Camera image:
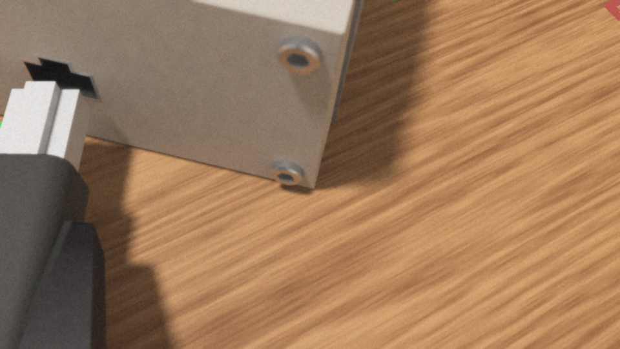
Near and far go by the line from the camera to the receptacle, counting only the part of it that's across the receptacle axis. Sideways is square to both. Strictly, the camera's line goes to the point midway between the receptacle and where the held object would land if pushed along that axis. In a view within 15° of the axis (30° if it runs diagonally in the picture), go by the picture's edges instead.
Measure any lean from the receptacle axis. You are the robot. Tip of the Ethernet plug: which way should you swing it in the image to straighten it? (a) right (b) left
a

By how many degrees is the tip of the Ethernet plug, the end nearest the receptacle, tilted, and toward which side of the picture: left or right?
11° to the left

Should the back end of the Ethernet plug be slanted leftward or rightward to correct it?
It should be slanted leftward.

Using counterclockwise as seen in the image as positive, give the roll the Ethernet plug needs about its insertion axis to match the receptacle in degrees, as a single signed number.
-4

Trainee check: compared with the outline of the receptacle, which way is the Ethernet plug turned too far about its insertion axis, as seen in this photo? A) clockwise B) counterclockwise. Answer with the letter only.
B

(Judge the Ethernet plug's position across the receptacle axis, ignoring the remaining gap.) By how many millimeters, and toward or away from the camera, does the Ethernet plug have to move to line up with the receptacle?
2.9 mm toward the camera.
